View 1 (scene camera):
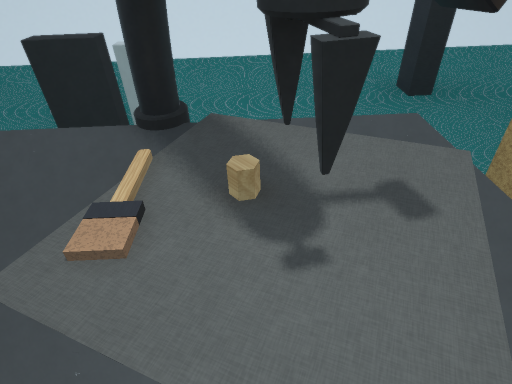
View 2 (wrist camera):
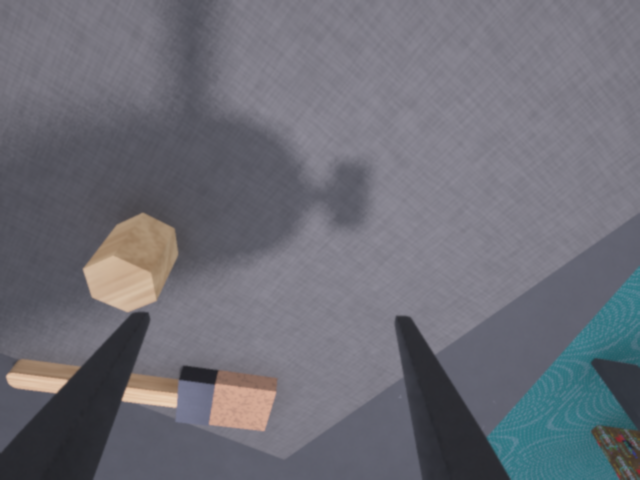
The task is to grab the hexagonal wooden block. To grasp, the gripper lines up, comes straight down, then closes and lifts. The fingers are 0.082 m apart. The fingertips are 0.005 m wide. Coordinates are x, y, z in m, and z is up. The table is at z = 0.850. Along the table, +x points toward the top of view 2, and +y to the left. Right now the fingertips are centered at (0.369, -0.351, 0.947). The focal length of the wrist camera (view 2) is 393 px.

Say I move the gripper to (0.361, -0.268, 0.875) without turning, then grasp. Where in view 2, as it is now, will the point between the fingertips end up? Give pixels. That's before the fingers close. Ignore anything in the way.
(119, 225)

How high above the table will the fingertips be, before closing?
0.025 m

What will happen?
The fingers miss it, and close on air.

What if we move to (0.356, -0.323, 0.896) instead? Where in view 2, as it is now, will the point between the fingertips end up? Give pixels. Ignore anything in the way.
(223, 259)

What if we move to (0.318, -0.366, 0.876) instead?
(318, 290)

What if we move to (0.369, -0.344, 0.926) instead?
(261, 277)
